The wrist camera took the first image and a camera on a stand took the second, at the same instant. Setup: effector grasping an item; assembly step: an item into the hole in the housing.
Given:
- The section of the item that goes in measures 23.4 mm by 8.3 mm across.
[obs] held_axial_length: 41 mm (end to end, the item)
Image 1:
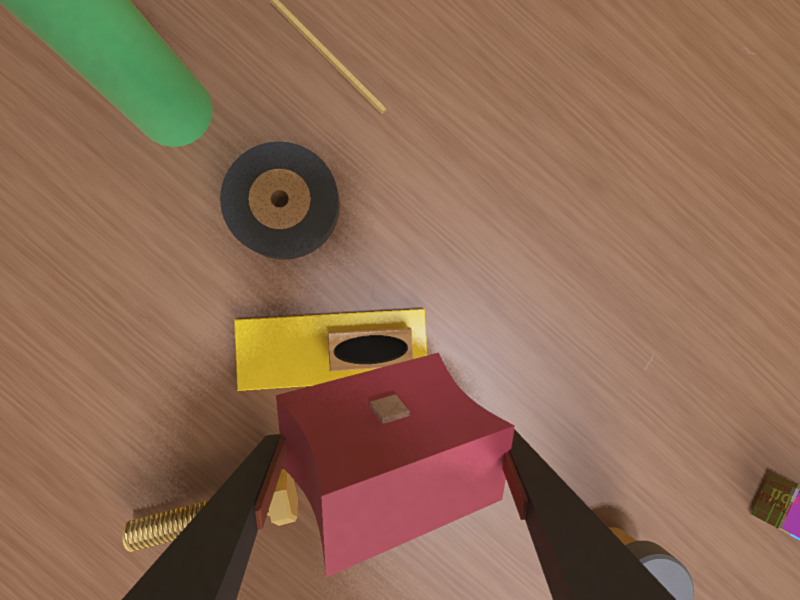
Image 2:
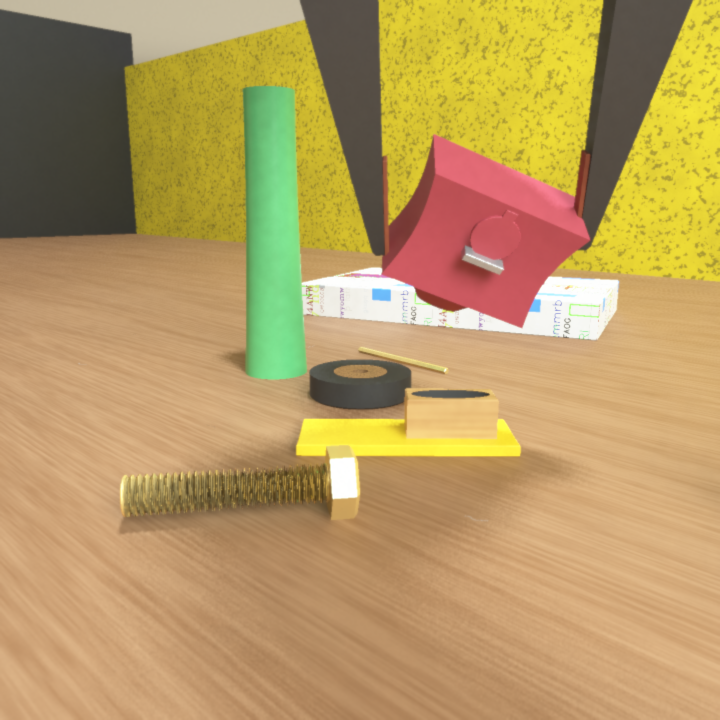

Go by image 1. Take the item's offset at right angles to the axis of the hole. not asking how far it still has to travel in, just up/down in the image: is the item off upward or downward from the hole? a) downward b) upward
a

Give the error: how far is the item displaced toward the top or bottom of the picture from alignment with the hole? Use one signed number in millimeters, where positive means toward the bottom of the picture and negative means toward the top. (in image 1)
+8 mm

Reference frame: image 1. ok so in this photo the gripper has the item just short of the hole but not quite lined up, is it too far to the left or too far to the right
too far to the left

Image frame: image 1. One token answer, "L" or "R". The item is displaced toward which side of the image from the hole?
L

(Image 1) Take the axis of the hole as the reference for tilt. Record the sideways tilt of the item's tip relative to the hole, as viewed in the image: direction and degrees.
Left, 24°

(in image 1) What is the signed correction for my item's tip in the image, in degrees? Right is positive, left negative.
24°

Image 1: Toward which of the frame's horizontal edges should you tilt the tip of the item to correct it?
Toward the bottom edge

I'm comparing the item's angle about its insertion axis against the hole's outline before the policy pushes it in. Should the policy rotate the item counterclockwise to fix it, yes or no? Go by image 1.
No.

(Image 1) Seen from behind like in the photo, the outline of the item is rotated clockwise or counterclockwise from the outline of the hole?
counterclockwise

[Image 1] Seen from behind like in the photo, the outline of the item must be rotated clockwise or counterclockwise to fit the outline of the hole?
clockwise

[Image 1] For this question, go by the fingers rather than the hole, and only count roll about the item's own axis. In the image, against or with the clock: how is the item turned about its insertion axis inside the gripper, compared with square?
with the clock

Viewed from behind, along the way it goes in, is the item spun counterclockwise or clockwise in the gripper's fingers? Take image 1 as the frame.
clockwise

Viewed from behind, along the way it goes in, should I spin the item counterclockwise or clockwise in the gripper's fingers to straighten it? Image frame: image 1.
counterclockwise
